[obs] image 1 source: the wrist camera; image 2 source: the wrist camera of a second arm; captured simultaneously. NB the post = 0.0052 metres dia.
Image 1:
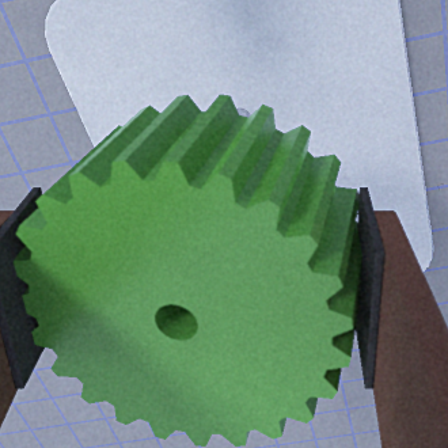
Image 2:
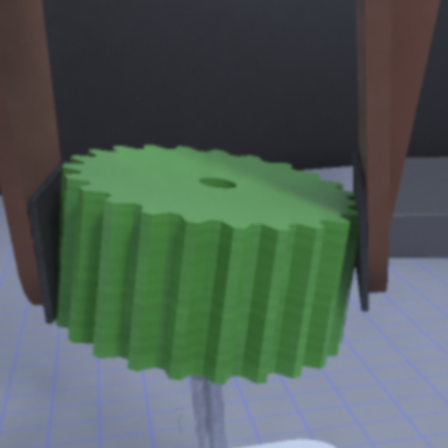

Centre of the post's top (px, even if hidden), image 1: (230, 215)
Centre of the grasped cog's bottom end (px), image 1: (223, 234)
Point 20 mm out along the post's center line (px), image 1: (223, 288)
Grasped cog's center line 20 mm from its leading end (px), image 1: (183, 308)
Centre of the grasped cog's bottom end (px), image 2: (201, 321)
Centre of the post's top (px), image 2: (205, 375)
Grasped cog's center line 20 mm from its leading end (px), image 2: (215, 202)
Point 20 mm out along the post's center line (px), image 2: (195, 259)
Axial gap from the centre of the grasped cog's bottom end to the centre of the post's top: 10 mm
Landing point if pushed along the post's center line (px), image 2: (206, 381)
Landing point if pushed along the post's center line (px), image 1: (227, 199)

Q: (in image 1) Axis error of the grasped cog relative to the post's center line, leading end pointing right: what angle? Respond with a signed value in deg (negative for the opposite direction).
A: 12

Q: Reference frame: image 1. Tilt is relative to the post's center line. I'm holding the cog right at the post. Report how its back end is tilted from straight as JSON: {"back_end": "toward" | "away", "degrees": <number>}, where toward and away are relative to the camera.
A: {"back_end": "toward", "degrees": 3}

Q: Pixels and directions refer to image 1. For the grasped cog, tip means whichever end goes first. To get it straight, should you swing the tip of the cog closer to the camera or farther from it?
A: closer

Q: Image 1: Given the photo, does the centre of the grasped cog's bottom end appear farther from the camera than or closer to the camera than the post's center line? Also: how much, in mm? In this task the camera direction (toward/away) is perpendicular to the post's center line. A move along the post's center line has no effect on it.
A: Closer, 3 mm

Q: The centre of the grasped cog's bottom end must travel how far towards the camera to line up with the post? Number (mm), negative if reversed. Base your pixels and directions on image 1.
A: -3

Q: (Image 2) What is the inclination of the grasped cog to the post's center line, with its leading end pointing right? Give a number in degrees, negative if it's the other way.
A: -11

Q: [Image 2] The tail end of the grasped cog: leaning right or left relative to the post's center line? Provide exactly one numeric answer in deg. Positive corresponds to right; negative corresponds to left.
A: 11
